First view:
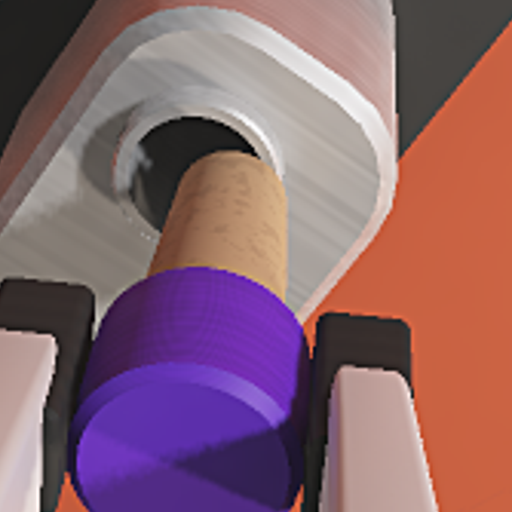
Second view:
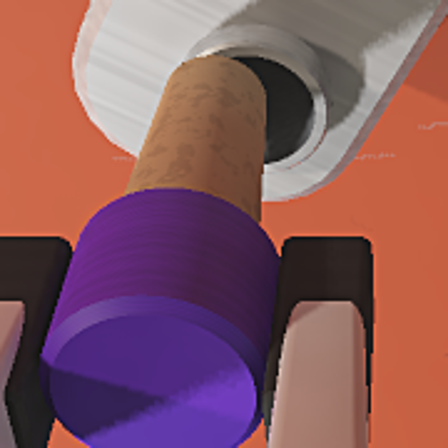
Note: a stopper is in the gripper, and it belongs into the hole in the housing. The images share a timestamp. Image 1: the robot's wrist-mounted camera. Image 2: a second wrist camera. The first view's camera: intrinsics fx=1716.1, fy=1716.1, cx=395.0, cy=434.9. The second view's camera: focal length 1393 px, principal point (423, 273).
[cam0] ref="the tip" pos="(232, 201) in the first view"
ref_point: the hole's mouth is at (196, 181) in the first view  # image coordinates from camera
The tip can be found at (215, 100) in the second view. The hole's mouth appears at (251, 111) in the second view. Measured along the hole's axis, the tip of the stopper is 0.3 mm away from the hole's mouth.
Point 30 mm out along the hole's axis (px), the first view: (163, 337)
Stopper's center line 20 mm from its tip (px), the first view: (213, 305)
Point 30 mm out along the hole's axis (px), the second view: (219, 296)
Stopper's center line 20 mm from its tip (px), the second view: (192, 211)
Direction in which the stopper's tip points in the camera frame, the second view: [-0.01, -0.60, 0.80]
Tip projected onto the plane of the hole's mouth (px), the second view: (215, 99)
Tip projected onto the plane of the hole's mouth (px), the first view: (232, 200)
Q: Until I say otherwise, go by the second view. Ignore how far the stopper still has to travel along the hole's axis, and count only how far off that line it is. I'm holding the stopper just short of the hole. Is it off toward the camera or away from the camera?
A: It's off toward the camera.
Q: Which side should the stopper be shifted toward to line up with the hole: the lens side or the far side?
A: the far side
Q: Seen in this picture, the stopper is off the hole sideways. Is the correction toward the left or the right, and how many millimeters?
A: Toward the right, 3.8 mm
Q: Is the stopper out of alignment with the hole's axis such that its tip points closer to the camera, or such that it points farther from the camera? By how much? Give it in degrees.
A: 1° farther
